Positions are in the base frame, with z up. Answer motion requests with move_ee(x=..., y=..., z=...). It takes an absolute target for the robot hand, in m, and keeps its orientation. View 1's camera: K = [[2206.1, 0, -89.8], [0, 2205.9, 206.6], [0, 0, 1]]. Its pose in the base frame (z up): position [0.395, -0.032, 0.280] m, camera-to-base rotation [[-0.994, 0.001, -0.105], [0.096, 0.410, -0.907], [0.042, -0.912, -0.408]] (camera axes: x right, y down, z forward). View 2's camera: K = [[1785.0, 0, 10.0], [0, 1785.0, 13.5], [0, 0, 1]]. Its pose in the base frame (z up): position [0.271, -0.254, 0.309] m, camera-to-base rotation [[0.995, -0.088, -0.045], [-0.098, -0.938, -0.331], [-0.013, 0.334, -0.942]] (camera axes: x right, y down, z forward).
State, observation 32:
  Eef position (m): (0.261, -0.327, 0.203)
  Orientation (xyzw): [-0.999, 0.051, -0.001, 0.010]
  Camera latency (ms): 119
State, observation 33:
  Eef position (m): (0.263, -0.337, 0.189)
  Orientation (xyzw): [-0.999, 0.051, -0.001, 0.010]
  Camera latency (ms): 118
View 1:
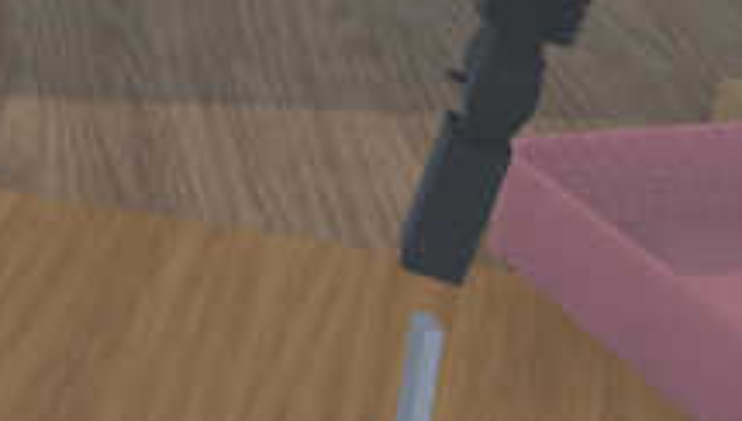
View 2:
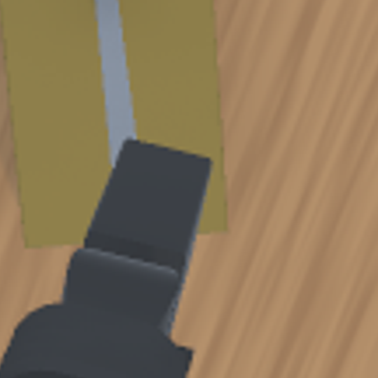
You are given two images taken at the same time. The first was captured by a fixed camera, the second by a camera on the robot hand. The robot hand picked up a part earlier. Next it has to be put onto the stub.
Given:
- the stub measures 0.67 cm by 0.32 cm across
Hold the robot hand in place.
move_ee(x=0.263, y=-0.337, z=0.189)
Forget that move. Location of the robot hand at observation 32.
(0.261, -0.327, 0.203)
